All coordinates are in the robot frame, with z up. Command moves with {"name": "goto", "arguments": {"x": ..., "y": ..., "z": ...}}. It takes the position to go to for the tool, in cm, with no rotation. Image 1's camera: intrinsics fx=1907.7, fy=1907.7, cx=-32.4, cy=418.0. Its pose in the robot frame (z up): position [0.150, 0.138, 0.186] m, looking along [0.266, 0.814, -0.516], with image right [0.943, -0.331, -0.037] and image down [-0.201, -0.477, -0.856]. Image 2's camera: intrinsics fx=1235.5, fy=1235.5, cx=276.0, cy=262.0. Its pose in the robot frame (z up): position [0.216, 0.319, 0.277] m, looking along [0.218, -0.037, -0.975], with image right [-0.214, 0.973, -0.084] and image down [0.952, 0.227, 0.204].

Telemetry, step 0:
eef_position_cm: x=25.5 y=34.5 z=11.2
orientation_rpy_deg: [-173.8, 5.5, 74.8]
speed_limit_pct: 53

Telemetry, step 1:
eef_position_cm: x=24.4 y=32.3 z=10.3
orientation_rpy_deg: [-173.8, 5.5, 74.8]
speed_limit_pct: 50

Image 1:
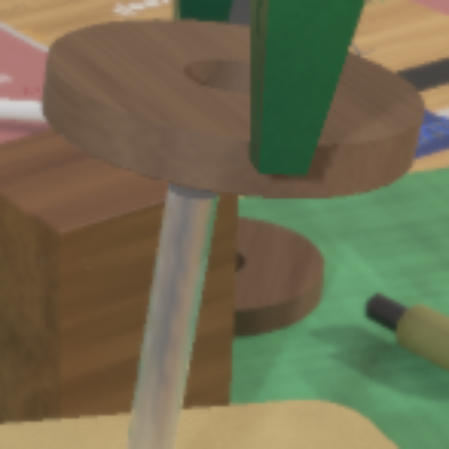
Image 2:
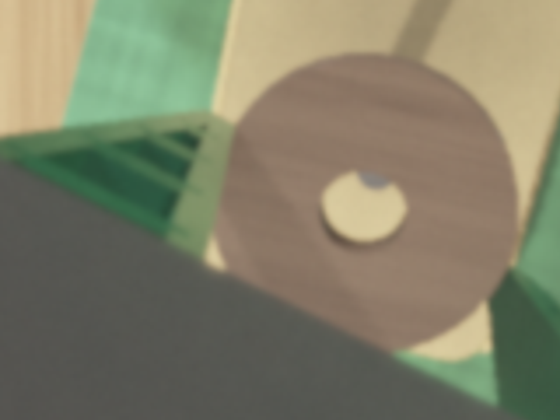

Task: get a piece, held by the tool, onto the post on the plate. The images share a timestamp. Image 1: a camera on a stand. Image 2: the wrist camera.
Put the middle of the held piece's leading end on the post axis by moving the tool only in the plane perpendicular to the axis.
{"name": "goto", "arguments": {"x": 24.2, "y": 32.4, "z": 10.3}}
